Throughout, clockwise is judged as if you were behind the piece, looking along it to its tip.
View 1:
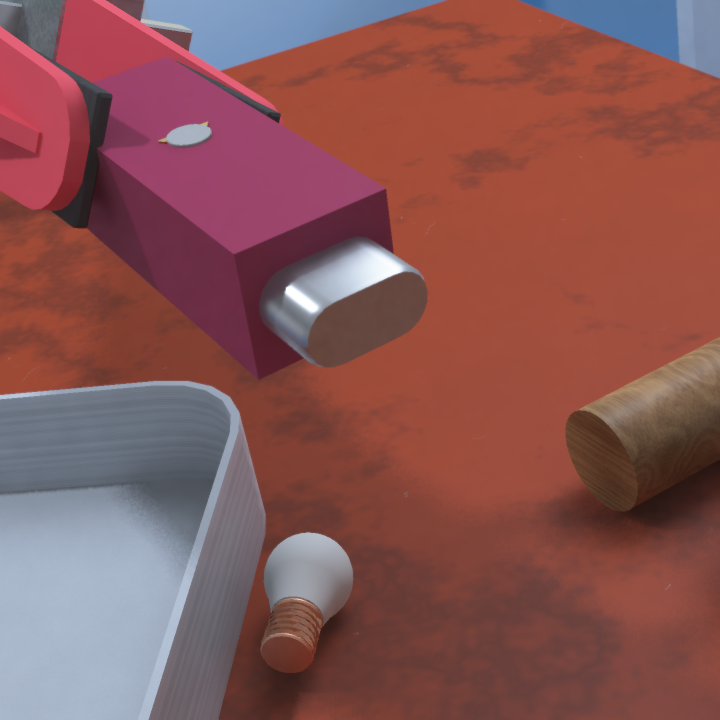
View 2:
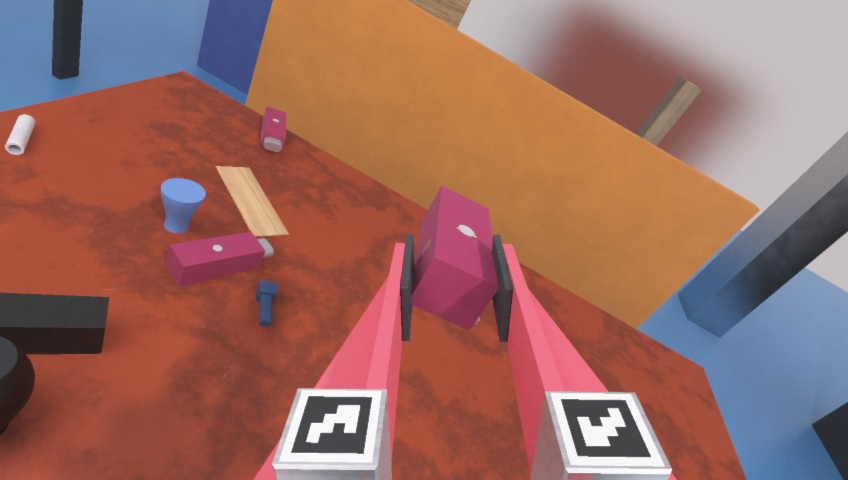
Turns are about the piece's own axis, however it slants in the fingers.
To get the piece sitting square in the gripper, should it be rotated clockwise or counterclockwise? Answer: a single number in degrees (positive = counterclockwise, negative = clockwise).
26.3
